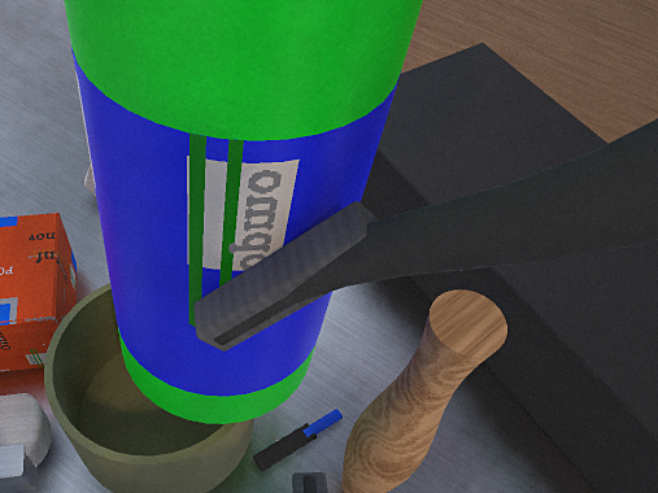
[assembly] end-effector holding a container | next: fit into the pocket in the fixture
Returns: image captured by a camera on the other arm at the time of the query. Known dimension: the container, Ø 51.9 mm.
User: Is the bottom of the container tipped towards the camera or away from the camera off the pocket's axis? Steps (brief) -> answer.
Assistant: Bottom at [217, 340]
50 mm back along its center line: [227, 210]
If it were straight, that would be at [215, 223]
The difference has a component of 12.0 px away from the camera
At about 3.72 px/mm, that's 12.0 / 3.72 = 3.2 mm
Its back end leans asin(3.2 / 50) = 4° that way, so its bottom points towards the camera
So: towards
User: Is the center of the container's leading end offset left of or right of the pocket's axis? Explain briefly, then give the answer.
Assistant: Bottom at [217, 340], pocket at [153, 359]
Gap along the axis ≈ 8.7 mm
Pushed straight in, it lands at [218, 355]
Its miss has a component of 64.6 px right
Scale that way ≈ 3.51 px/mm
Offset = 64.6 / 3.51 = 18.4 mm
So: right
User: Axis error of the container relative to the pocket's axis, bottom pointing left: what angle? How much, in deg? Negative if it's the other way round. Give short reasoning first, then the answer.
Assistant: Bottom at [217, 340]
50 mm back along its center line: [227, 210]
If it were straight, that would be at [215, 223]
The difference has a component of 13.3 px right
At about 4.79 px/mm, that's 13.3 / 4.79 = 2.8 mm
Its back end leans asin(2.8 / 50) = 3° that way, so its bottom points left
So: 3
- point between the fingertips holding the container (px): [196, 208]
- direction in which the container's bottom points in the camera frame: [-0.08, 0.59, 0.80]
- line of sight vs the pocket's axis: 28°
